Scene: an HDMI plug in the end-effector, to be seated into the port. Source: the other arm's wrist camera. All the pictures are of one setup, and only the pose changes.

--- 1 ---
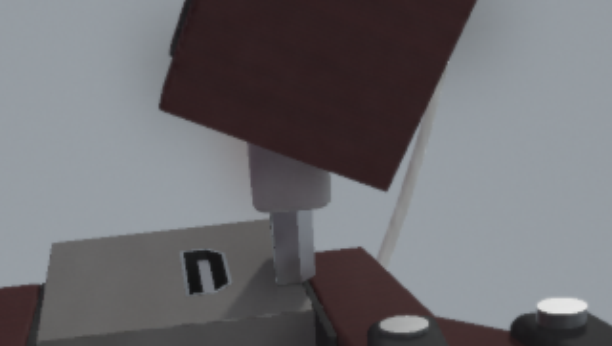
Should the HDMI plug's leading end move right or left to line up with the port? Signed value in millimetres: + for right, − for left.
-10.5

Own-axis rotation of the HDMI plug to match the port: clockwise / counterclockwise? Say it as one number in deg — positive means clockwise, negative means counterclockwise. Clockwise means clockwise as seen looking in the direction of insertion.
-4

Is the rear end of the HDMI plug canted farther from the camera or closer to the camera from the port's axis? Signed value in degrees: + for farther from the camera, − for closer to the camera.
0

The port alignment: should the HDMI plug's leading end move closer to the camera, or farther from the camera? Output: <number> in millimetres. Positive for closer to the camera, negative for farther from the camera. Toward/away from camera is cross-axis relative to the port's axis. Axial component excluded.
-2.5
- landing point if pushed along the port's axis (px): (293, 270)
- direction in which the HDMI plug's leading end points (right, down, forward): [0.08, 0.88, 0.46]

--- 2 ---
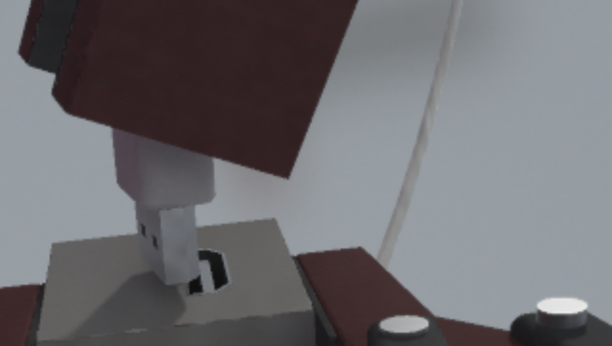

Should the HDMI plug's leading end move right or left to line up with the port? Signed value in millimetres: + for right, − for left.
4.1

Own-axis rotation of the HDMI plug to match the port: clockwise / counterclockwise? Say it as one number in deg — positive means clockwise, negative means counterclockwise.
12

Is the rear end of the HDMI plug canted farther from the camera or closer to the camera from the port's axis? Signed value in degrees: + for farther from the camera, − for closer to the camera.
5

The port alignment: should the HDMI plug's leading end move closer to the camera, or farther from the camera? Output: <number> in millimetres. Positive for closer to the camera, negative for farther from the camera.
-2.6
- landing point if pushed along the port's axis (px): (172, 281)
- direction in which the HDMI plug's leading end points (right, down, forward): [0.06, 0.92, 0.38]

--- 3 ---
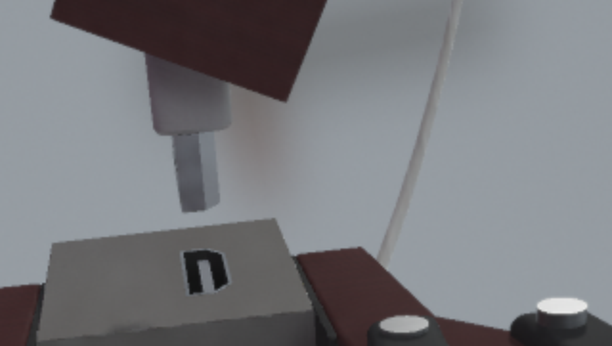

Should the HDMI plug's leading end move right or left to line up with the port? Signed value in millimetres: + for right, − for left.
0.0

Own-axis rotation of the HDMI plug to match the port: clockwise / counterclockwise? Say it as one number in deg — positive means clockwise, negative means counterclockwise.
0

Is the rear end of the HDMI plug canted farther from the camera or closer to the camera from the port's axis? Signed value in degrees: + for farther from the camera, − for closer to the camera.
0

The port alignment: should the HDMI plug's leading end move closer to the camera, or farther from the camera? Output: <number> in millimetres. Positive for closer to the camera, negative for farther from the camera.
0.0
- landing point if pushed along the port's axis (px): (205, 270)
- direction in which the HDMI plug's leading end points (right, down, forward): [0.08, 0.88, 0.46]

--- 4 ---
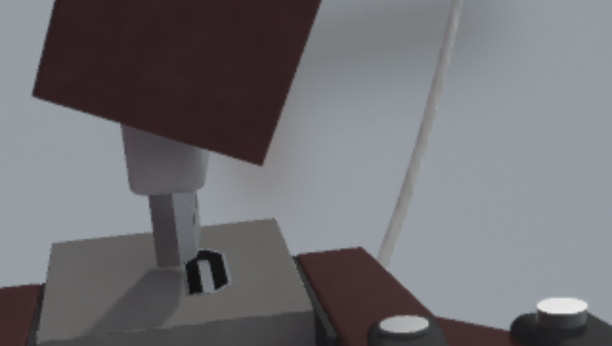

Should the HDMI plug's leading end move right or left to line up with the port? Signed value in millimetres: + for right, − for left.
2.7

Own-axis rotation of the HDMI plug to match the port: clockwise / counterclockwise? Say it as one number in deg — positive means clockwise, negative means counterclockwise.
-7

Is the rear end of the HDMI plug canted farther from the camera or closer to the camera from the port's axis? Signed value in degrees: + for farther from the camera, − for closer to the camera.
0

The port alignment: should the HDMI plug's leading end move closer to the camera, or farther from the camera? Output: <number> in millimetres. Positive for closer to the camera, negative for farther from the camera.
1.5
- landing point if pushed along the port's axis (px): (183, 268)
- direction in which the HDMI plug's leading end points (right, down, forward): [0.09, 0.88, 0.46]

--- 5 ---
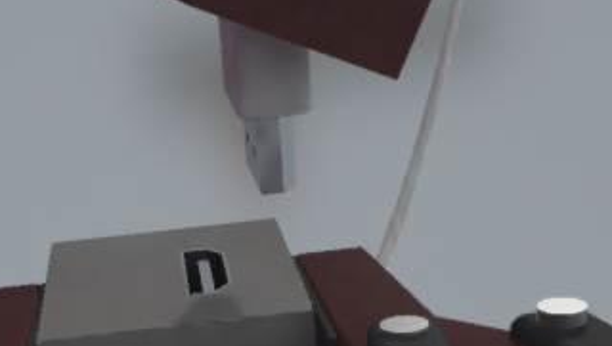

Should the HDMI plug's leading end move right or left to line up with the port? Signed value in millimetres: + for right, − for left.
-8.9

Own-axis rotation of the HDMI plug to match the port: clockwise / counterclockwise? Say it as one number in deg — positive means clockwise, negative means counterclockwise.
1

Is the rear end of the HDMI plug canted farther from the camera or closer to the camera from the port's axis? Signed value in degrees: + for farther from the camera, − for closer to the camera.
0

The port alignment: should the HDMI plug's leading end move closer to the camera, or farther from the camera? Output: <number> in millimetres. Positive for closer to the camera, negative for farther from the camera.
5.4
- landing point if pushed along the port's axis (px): (276, 248)
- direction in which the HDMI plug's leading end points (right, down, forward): [0.08, 0.88, 0.46]

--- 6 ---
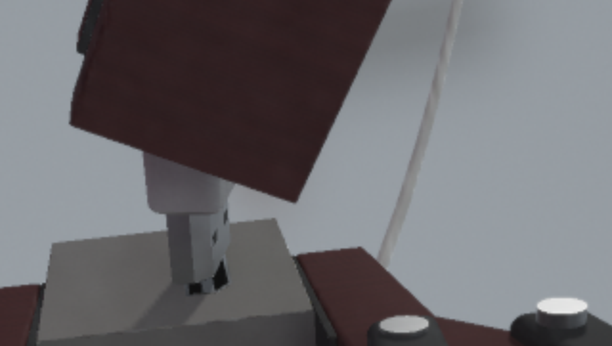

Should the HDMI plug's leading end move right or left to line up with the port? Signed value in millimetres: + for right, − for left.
0.0

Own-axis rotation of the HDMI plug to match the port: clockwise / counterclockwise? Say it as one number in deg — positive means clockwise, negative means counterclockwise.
-17

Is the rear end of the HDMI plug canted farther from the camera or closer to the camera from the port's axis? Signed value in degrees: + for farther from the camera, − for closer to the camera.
-4

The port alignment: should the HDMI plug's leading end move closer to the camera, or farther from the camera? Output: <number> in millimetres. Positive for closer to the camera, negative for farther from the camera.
0.0
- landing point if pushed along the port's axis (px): (205, 270)
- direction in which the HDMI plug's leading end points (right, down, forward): [0.06, 0.85, 0.53]

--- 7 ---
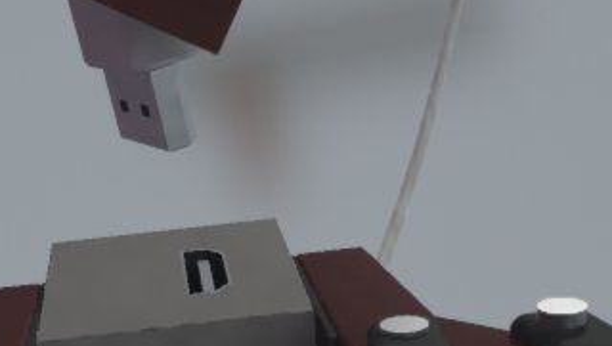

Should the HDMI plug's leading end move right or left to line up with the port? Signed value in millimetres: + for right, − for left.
3.5

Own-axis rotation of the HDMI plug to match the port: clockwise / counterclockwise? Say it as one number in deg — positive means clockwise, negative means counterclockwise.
23

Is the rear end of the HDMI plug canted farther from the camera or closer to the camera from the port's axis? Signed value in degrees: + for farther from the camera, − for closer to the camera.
2

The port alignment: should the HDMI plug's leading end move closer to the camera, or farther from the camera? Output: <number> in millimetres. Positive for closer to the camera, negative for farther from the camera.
-0.3
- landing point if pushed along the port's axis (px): (177, 274)
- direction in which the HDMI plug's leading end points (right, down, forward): [0.21, 0.87, 0.44]

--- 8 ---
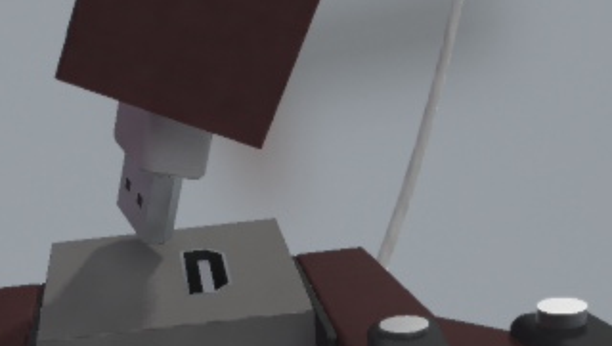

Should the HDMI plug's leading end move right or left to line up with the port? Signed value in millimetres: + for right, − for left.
6.9

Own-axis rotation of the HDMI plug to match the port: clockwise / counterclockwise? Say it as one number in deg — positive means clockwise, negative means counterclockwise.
13

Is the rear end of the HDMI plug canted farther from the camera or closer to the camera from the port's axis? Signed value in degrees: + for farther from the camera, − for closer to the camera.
0

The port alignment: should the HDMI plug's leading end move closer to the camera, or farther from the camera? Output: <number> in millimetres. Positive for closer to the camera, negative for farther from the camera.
13.0
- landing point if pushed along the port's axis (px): (146, 240)
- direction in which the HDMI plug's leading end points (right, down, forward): [-0.20, 0.88, 0.43]
